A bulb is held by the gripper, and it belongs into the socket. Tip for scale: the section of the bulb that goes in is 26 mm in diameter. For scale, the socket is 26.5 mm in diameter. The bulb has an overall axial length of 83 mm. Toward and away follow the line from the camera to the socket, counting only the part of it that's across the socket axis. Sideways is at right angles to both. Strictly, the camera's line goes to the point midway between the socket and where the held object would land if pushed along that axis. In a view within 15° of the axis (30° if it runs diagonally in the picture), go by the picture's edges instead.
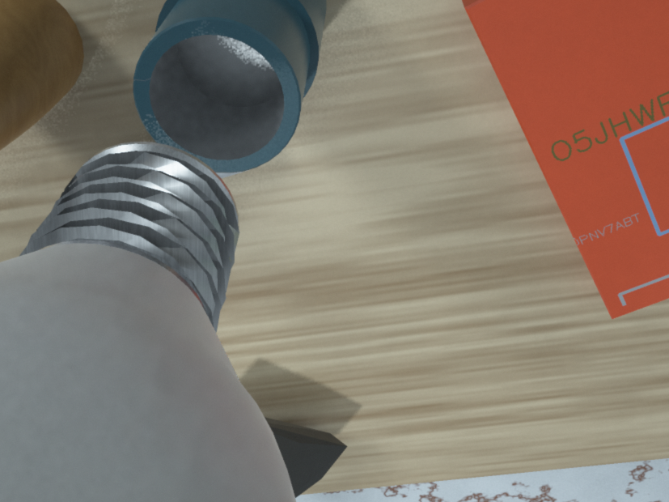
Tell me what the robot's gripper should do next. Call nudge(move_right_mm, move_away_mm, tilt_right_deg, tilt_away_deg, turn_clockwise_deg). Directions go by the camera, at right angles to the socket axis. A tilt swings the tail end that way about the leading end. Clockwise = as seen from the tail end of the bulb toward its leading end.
nudge(2.0, 0.1, 0, 0, 0)
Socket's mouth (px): [217, 100]
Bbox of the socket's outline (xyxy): [149, 34, 284, 160]
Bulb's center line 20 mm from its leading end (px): [118, 300]
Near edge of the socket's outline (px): [241, 42]
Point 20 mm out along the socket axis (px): [197, 148]
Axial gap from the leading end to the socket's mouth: 43 mm
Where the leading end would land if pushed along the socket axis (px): [207, 95]
